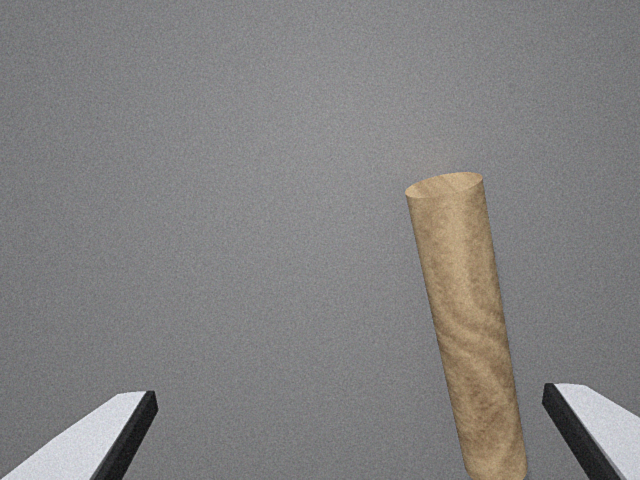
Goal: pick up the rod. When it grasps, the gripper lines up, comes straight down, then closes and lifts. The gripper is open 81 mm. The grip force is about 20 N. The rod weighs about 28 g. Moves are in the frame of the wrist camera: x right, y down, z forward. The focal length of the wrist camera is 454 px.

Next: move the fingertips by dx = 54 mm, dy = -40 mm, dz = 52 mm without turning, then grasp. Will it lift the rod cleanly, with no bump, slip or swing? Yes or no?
Yes

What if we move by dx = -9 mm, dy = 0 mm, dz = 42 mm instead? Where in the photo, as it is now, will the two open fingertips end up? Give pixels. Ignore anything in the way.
(178, 351) and (444, 345)

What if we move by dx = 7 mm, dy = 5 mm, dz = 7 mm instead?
(198, 409) and (559, 403)

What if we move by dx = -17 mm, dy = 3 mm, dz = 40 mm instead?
(148, 362) and (419, 356)
